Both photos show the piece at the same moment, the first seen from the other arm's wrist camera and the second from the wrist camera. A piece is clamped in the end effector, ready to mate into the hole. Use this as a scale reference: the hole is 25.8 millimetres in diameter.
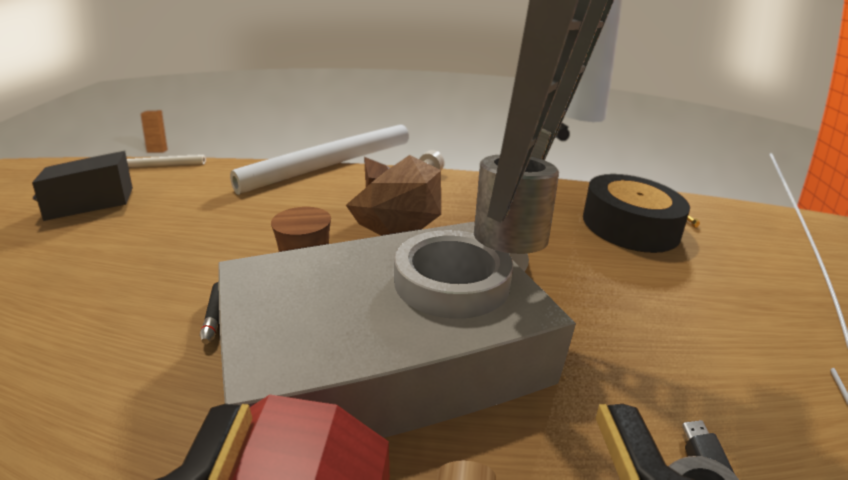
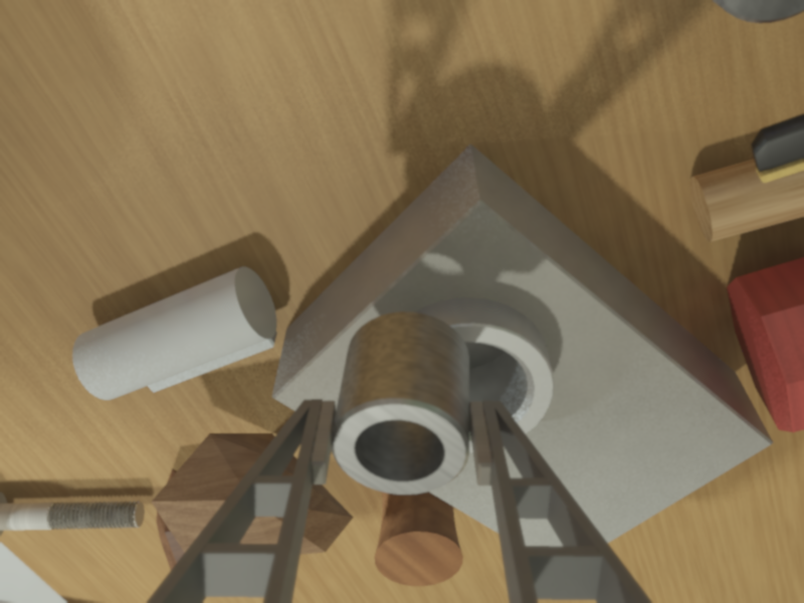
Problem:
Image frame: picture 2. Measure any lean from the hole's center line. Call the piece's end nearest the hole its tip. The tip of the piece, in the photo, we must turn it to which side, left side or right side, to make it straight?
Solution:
left
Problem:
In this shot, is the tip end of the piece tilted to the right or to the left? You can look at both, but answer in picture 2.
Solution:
It's tilted to the right.
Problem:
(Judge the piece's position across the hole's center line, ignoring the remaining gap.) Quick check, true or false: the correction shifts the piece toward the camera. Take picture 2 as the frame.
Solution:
False
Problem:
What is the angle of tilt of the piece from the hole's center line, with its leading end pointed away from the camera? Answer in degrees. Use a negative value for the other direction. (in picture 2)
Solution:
-1.3
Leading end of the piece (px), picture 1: [511, 236]
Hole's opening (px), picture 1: [454, 257]
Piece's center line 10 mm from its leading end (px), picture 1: [514, 206]
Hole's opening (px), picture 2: [467, 393]
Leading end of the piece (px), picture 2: [408, 360]
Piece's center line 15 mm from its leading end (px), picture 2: [402, 415]
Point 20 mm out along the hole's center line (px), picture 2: [473, 465]
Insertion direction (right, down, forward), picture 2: [0.01, -0.58, 0.81]
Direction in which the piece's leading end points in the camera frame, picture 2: [0.07, -0.60, 0.80]
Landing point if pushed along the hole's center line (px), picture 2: [408, 342]
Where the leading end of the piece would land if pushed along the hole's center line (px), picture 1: [509, 251]
